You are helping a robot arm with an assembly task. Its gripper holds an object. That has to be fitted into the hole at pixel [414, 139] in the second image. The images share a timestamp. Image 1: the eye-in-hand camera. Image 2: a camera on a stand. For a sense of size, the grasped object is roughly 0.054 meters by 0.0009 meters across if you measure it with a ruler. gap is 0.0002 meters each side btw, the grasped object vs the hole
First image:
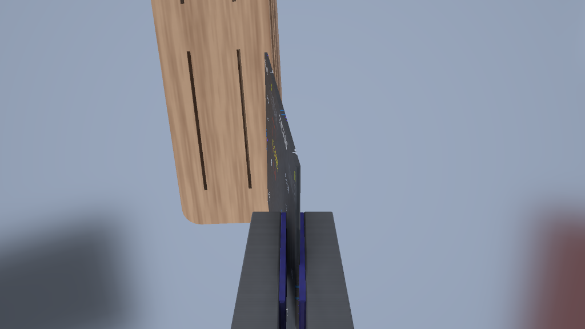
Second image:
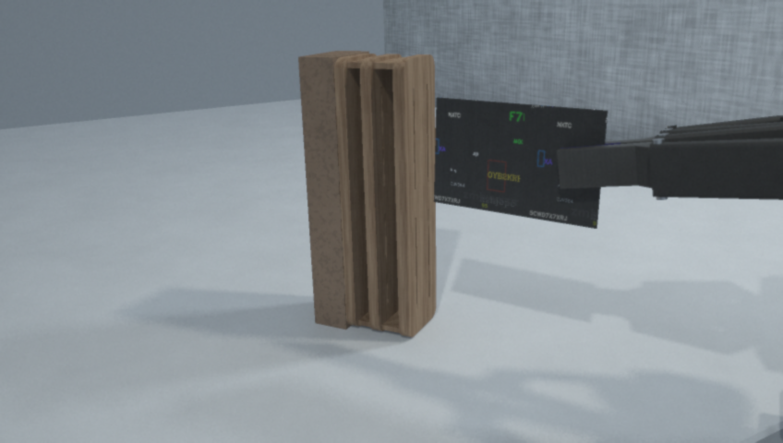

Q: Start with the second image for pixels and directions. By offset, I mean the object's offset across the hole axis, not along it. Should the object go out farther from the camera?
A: Yes
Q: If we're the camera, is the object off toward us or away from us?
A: toward us
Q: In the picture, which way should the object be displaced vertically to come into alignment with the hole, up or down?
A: Up
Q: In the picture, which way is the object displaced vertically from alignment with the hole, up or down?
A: Down
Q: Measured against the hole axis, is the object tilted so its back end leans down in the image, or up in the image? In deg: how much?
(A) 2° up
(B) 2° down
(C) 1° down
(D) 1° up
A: B
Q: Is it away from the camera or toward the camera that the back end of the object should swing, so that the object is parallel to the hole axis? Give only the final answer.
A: Away
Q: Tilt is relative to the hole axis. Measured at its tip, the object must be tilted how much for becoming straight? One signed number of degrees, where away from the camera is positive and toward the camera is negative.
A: -6°
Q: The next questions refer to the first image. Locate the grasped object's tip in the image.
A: x=267, y=131
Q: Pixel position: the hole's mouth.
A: x=244, y=122
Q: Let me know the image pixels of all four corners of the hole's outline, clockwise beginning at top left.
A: x=236, y=52, x=240, y=52, x=251, y=186, x=248, y=186
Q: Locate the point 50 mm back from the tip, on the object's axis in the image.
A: x=281, y=202
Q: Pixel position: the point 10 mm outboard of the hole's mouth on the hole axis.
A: x=242, y=133
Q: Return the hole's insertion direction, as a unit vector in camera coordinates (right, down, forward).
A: [0.00, -0.44, 0.90]
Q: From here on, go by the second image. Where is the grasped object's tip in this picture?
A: x=435, y=150
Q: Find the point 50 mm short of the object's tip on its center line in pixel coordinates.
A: x=527, y=161
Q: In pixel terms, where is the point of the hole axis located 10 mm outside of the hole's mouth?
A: x=431, y=141
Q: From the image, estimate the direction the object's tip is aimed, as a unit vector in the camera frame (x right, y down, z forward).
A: [-0.84, -0.16, 0.52]
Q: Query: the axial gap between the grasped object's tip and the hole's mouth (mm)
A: 15.9 mm
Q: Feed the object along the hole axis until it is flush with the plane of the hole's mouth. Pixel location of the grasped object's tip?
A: x=407, y=148
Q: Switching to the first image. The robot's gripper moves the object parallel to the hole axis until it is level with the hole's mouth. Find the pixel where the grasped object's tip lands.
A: x=269, y=114
